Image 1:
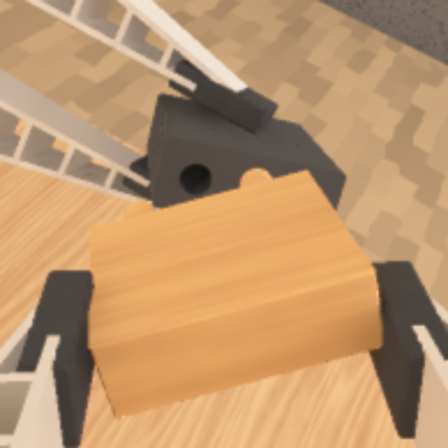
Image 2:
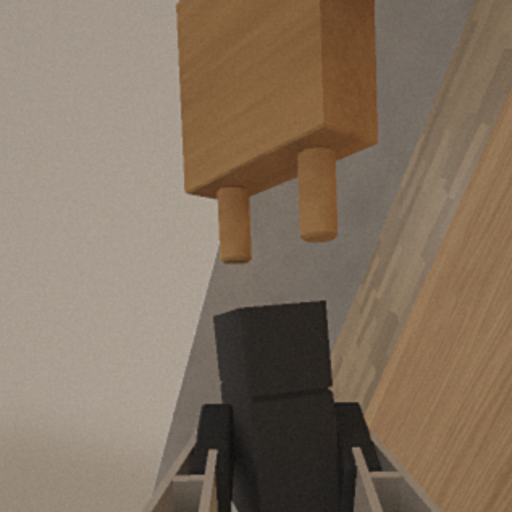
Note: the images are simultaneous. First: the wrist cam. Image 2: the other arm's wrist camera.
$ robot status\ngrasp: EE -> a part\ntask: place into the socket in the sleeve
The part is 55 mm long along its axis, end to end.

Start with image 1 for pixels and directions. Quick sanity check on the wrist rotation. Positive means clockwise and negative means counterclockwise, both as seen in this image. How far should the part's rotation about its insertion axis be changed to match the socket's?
27°
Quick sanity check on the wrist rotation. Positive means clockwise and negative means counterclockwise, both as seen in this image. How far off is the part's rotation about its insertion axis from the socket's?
-27°
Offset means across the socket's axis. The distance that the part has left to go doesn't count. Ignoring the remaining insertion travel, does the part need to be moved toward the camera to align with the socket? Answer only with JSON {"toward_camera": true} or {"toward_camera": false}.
{"toward_camera": false}
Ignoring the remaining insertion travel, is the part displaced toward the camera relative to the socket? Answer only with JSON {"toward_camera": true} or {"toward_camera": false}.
{"toward_camera": true}
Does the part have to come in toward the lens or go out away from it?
out
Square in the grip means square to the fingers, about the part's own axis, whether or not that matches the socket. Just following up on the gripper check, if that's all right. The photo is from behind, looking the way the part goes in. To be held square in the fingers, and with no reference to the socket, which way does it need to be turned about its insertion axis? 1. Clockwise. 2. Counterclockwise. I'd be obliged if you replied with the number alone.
1
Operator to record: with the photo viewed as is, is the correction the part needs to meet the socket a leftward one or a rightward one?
Rightward
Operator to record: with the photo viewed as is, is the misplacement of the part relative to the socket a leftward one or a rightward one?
Leftward
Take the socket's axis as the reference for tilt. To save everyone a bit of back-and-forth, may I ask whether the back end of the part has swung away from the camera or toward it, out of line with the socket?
Away
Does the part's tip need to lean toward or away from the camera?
It needs to lean away from the camera.
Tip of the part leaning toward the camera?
Yes
